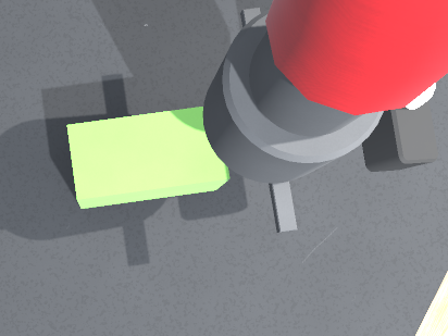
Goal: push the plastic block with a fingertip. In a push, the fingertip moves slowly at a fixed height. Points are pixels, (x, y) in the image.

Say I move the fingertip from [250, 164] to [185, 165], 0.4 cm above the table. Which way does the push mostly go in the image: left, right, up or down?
left

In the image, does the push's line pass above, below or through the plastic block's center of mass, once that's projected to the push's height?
Through it

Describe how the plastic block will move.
It slides along with almost no turn.
